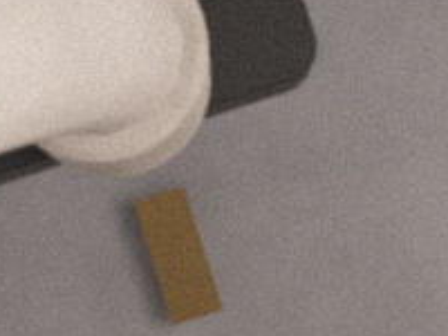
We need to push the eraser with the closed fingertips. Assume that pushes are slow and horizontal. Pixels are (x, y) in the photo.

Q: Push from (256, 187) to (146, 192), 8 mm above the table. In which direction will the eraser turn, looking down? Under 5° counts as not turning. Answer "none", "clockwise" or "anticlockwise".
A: anticlockwise
